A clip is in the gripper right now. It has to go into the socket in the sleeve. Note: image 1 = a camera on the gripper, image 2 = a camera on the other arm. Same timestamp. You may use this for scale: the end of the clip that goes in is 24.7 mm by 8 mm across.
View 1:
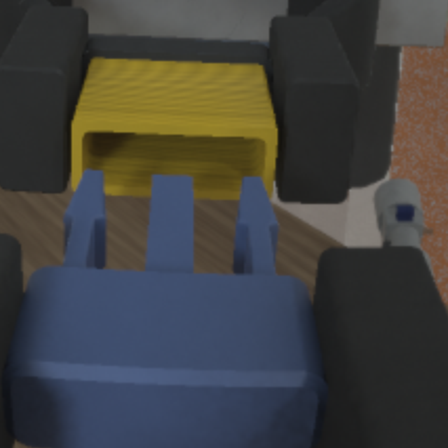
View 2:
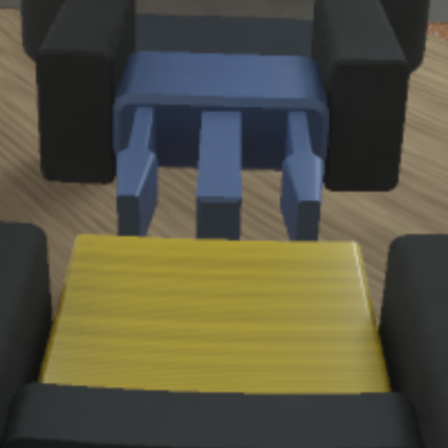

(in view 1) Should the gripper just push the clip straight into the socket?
Yes. It's lined up and straight, so slide it straight in.
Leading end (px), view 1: [171, 201]
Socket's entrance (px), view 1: [173, 162]
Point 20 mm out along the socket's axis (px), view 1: [170, 238]
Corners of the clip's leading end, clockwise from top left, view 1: [83, 169], [262, 176], [257, 230], [84, 223]
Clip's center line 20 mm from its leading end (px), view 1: [168, 291]
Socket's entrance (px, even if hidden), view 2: [216, 286]
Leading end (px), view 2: [218, 229]
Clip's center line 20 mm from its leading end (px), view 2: [220, 148]
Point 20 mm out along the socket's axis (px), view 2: [219, 190]
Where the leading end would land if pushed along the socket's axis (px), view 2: [216, 286]
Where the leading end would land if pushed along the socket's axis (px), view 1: [173, 162]
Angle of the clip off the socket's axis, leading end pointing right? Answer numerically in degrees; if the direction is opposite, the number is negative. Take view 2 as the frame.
0
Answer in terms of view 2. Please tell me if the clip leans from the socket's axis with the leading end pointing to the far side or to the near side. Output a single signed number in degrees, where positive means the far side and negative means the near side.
0
